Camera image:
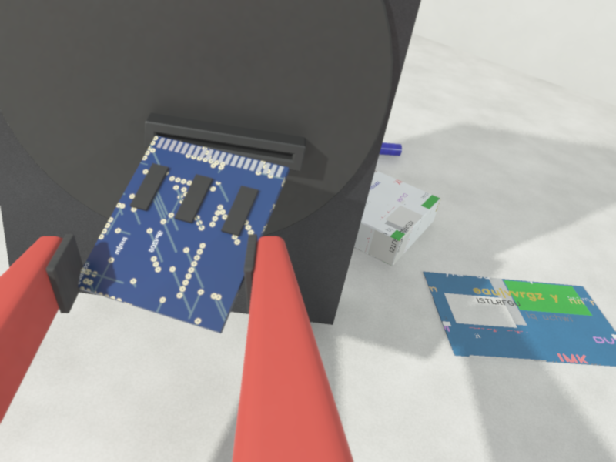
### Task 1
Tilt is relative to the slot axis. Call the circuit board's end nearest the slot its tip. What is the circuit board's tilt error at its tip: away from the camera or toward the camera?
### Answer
The tip is off by 33.6° toward the camera.
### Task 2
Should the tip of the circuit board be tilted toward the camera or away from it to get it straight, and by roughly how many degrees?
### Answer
Away from the camera, 33.6°
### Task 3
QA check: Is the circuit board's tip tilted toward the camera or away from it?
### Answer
The tip is tilted 33.6° toward the camera.
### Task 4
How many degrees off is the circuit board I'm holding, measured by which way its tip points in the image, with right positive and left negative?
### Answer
9.6°
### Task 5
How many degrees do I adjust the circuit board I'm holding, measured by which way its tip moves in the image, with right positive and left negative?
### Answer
-9.6°
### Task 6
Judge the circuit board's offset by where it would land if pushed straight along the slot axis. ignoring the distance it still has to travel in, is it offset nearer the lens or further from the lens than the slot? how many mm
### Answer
nearer the lens, 4.5 mm
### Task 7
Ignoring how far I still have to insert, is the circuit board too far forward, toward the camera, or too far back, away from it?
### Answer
It's too far forward.
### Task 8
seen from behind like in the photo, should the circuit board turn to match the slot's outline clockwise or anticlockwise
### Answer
clockwise
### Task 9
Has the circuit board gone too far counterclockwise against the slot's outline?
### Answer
Yes
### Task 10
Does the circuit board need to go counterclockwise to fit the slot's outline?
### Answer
No
